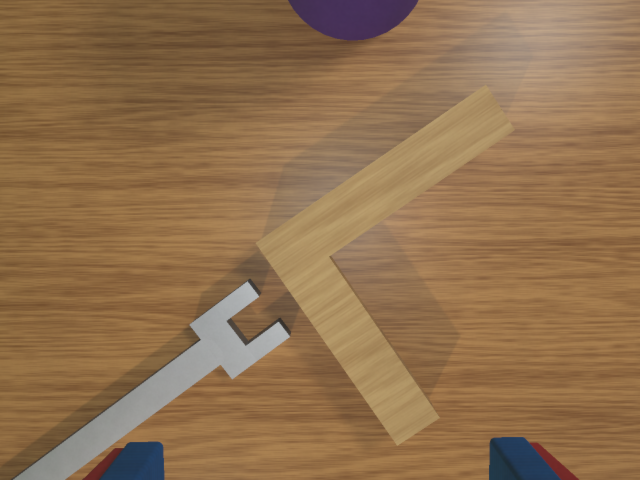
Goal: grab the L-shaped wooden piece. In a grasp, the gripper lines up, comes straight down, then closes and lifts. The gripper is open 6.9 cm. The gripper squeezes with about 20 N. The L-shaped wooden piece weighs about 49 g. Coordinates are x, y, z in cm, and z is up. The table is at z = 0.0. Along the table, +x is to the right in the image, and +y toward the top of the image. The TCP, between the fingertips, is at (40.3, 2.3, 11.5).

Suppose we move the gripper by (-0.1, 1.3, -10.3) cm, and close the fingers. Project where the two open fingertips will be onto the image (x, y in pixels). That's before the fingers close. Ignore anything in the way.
(237, 307) and (400, 305)

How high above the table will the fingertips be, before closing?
1.2 cm

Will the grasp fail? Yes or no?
No
